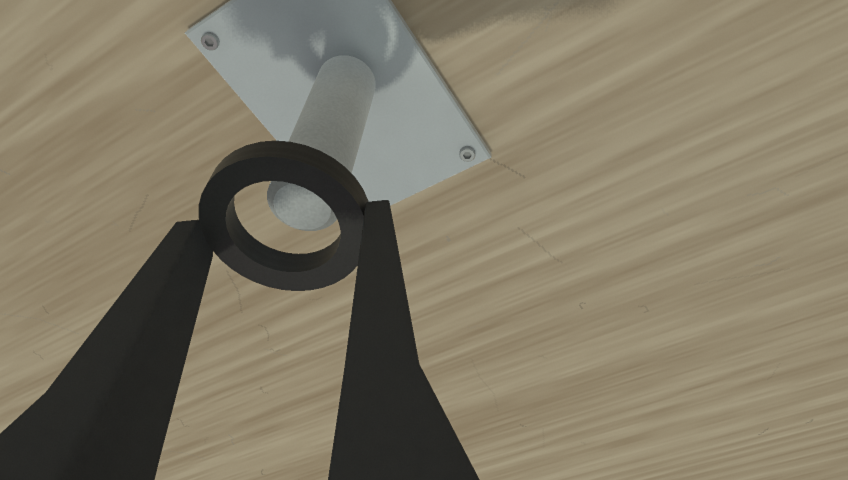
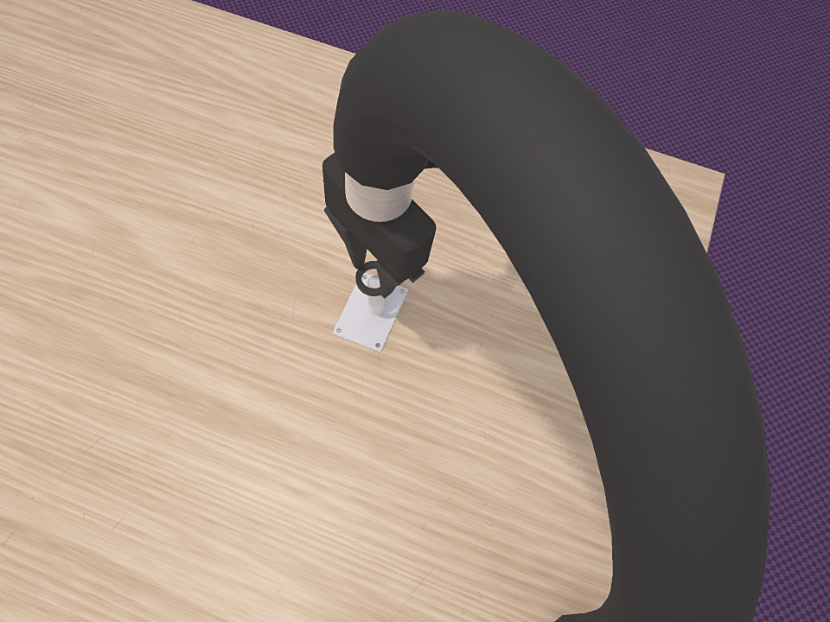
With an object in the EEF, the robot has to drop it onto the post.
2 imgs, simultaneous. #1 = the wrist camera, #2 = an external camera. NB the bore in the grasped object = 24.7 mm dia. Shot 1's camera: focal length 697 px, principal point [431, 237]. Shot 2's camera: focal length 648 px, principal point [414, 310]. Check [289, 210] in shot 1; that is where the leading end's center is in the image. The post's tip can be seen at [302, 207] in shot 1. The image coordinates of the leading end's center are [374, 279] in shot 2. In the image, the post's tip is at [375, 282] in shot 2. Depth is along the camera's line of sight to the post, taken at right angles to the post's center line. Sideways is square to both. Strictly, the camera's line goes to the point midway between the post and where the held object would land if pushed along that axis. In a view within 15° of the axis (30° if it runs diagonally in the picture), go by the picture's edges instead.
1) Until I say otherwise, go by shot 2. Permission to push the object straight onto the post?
Yes. It's lined up and straight, so push it straight on.
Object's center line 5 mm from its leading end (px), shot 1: [284, 224]
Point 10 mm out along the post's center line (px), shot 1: [292, 235]
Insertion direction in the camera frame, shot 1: [0.07, -0.63, 0.78]
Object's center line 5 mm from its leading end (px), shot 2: [374, 277]
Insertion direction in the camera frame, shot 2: [-0.04, 0.41, 0.91]
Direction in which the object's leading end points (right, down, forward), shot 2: [-0.05, 0.41, 0.91]
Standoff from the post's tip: 1.4 mm
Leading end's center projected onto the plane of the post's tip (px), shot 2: [374, 280]
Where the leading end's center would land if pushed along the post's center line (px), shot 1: [291, 207]
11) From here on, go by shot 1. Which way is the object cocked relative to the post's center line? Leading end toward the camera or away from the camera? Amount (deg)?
Away, 1 degree
